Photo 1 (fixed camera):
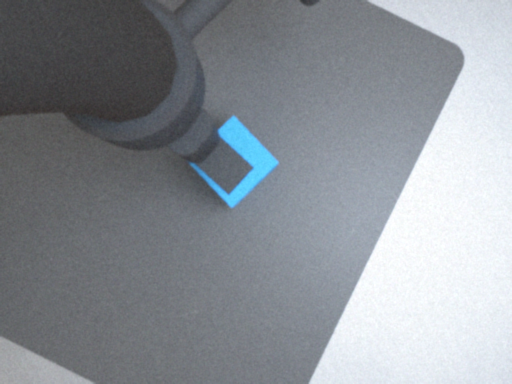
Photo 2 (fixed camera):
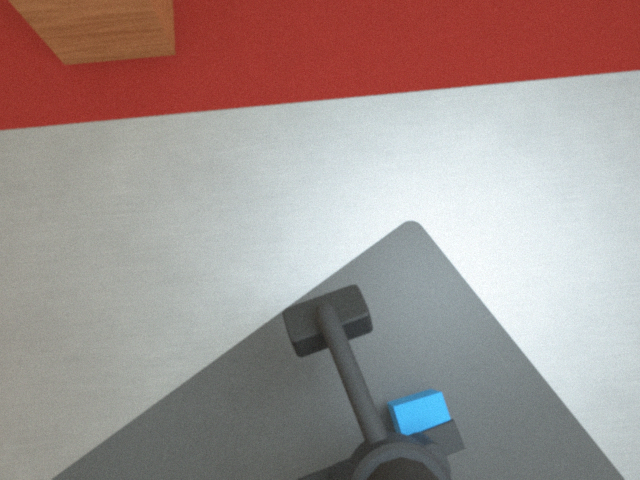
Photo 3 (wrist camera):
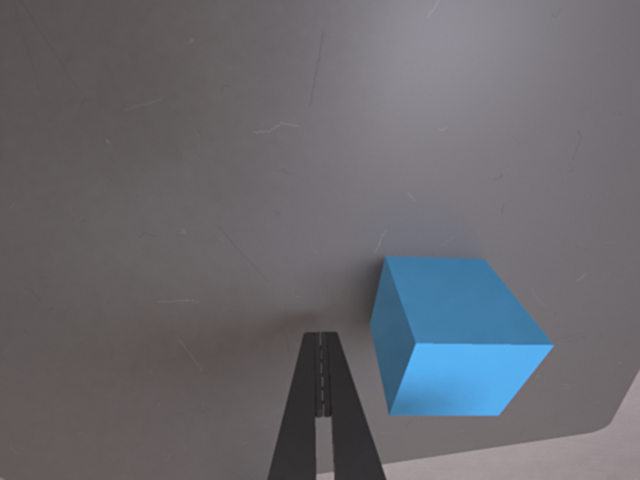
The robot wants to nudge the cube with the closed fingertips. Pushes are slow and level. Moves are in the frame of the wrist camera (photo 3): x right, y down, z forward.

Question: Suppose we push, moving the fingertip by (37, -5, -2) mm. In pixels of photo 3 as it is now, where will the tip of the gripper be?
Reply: (413, 323)

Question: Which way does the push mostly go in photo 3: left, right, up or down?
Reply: right

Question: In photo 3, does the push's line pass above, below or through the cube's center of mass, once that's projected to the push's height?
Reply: Through it

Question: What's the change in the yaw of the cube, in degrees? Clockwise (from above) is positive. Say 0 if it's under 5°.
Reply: 0

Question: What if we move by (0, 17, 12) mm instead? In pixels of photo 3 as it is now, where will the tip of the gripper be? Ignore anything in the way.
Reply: (320, 364)
